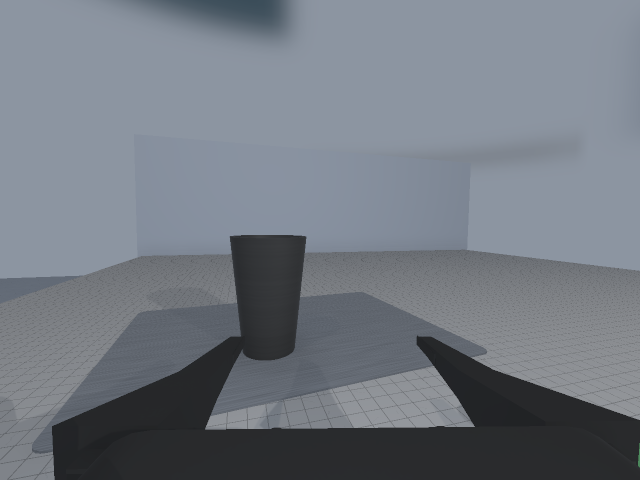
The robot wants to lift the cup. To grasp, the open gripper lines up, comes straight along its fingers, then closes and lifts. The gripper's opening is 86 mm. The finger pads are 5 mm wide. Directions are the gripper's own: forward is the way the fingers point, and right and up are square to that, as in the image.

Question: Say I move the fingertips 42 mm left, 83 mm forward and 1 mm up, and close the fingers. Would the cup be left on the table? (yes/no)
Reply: no

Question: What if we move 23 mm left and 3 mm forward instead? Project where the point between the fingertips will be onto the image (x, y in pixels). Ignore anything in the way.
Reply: (286, 337)

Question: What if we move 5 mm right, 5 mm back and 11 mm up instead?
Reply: (342, 323)
